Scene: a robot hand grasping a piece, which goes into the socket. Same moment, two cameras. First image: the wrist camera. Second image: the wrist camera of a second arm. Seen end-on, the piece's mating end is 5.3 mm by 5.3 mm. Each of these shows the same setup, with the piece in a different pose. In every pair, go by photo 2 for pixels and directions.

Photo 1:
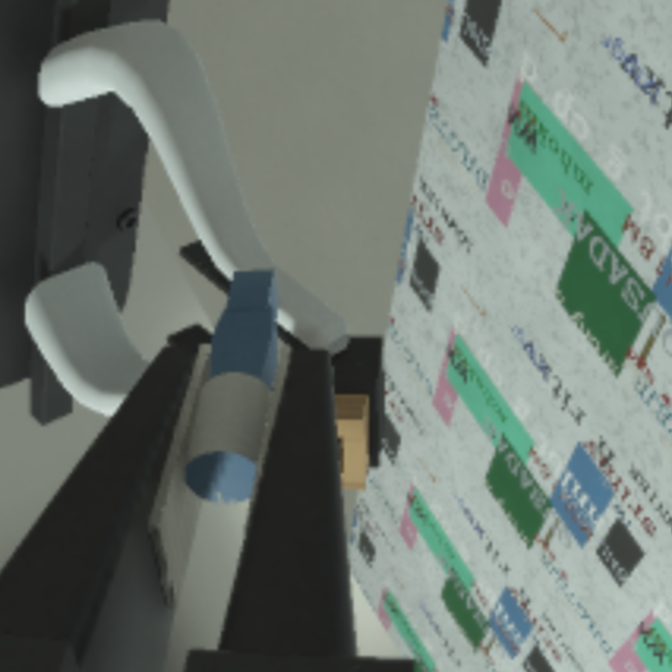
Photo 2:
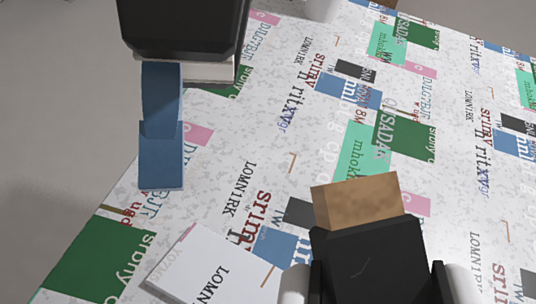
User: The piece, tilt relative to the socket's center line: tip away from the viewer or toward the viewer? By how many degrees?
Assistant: Toward, 4°

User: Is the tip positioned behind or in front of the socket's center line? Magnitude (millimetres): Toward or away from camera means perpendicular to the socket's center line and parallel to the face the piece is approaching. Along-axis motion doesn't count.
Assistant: In front, 9.1 mm

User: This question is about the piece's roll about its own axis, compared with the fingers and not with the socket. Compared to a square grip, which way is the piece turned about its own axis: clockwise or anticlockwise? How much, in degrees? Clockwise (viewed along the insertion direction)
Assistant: Anticlockwise, 4°

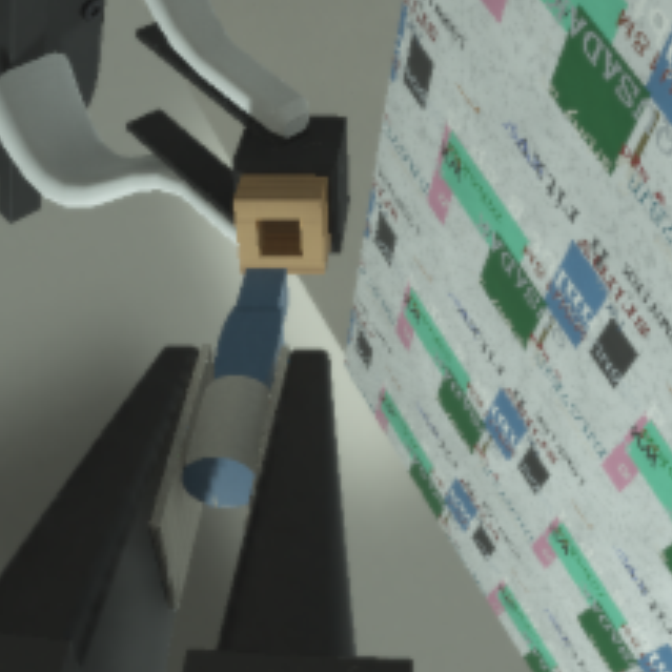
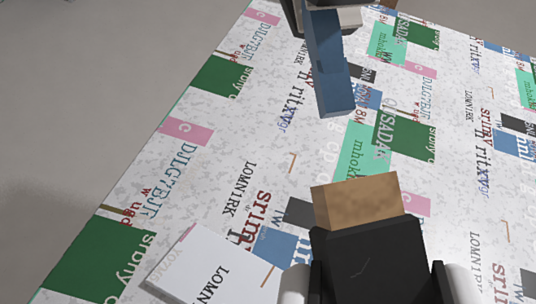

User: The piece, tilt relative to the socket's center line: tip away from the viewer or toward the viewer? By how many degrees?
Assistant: 0°

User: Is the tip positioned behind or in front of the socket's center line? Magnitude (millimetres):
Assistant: 0.0 mm

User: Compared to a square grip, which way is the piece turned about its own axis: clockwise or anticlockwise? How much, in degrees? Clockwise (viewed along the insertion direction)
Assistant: 0°

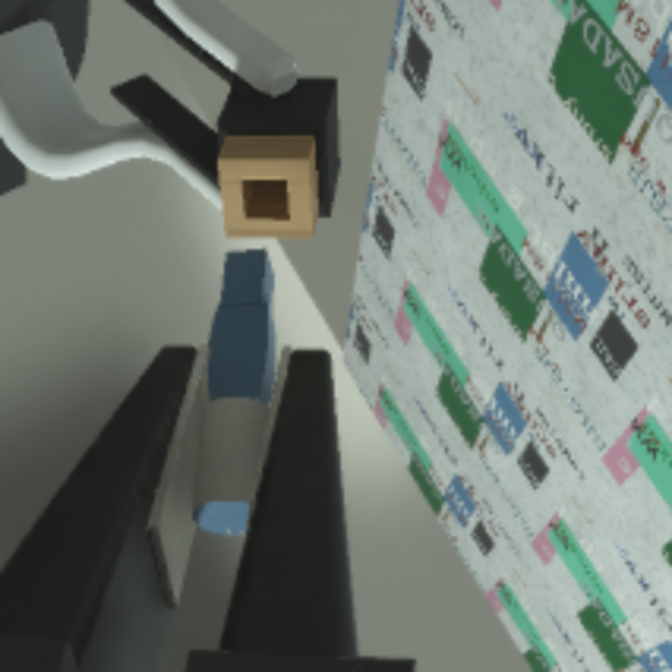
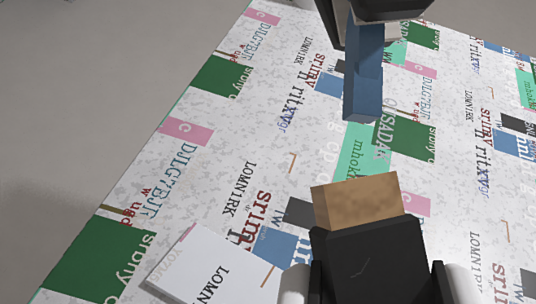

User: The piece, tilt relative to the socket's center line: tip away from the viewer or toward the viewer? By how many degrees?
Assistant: Toward, 8°

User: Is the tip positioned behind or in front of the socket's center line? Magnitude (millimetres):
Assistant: Behind, 0.3 mm

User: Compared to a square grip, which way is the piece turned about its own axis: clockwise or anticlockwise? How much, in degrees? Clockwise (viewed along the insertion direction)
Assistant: Anticlockwise, 5°
